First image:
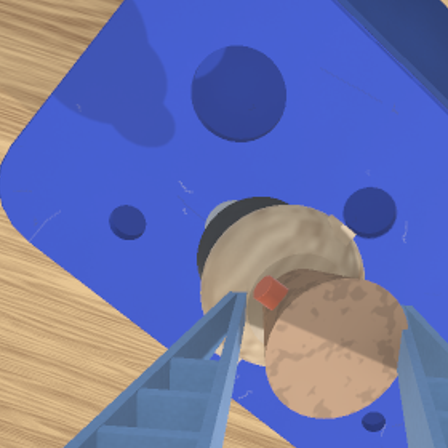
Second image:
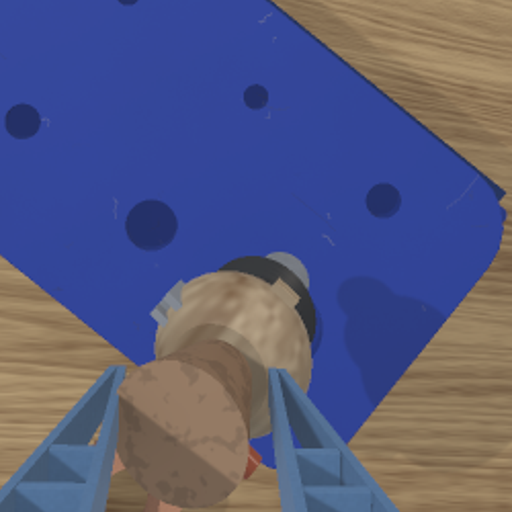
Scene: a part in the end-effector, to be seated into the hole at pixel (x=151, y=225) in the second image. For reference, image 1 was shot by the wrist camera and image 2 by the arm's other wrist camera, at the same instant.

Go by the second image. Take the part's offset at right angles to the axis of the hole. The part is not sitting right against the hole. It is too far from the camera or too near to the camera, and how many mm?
Too far from the camera, by 4.7 mm.
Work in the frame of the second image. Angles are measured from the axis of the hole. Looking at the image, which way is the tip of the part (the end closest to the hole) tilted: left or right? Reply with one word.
right
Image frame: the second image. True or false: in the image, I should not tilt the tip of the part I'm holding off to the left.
False
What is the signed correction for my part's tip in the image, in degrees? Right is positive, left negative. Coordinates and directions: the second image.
-20°
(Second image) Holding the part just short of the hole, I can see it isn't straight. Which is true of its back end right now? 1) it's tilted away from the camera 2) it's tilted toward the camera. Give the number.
1
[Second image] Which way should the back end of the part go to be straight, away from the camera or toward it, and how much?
Toward the camera, 2 degrees.
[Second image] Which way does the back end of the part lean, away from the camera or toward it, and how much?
Away from the camera, 2 degrees.
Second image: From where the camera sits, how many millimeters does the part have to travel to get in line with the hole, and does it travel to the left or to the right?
34.1 mm, to the left
